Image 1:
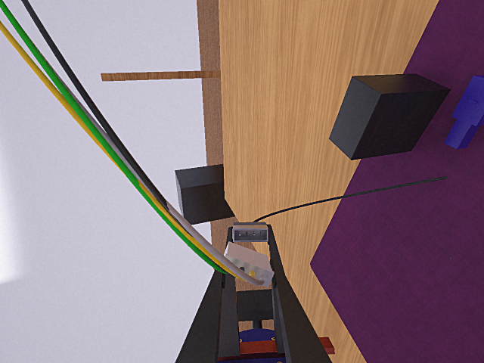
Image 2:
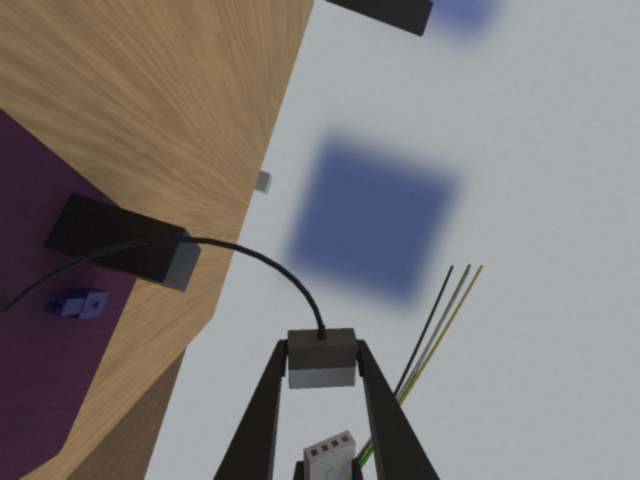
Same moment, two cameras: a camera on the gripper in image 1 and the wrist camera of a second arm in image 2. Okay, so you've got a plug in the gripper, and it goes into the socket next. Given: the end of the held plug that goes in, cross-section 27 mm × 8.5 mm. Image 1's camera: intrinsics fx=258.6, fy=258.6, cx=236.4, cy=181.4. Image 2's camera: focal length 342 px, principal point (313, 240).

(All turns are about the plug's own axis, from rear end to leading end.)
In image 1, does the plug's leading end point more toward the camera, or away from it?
Away
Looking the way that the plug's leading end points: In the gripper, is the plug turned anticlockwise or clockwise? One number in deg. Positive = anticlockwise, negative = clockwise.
-22
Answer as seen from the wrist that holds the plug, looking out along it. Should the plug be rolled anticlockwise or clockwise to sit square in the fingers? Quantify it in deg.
Anticlockwise, 22 deg
